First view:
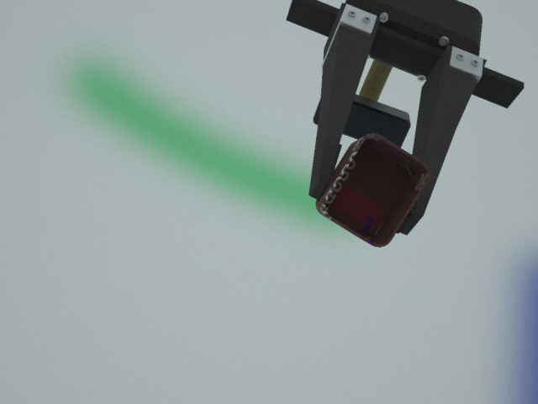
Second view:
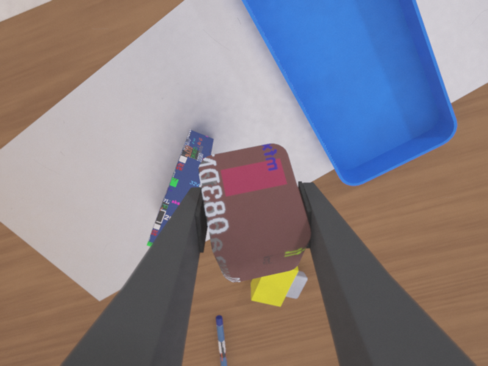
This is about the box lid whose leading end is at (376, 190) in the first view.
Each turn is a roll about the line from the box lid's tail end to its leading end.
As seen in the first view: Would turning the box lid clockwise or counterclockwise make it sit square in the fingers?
counterclockwise
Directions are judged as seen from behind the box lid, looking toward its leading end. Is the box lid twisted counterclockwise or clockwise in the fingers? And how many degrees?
10° counterclockwise
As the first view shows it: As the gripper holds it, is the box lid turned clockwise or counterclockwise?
clockwise
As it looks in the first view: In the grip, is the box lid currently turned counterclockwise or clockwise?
clockwise
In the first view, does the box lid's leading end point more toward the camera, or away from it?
toward
